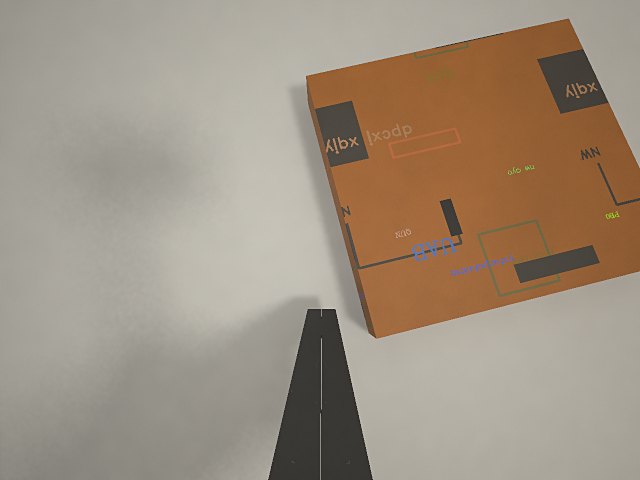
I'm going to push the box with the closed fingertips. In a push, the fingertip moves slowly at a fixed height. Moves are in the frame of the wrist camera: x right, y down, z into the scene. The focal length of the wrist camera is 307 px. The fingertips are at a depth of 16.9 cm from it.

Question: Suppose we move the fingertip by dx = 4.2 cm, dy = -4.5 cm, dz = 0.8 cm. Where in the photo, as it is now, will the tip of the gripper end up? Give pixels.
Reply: (393, 234)

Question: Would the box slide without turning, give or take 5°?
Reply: Yes

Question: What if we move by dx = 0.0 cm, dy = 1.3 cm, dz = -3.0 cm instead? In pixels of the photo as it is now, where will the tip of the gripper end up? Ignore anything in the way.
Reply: (321, 360)
